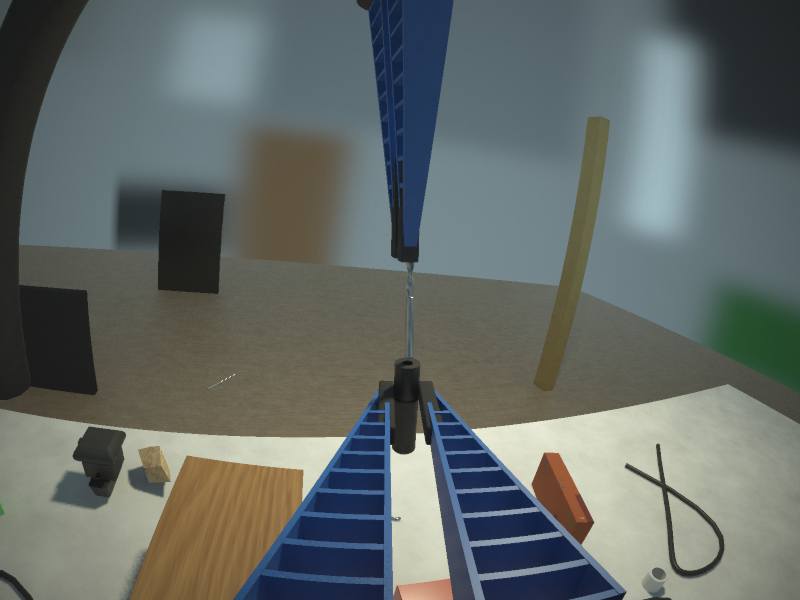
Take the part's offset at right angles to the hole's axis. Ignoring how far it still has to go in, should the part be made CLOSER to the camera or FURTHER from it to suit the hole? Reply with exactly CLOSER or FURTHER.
CLOSER
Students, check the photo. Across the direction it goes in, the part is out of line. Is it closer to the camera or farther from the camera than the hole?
Farther
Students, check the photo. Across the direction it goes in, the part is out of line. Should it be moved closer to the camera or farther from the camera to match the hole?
Closer
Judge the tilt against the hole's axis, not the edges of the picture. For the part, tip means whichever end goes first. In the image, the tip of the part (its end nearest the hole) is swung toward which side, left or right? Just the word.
right
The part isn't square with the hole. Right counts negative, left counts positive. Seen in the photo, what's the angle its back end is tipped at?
2°
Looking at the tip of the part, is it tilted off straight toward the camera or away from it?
Toward
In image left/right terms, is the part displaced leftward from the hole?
No
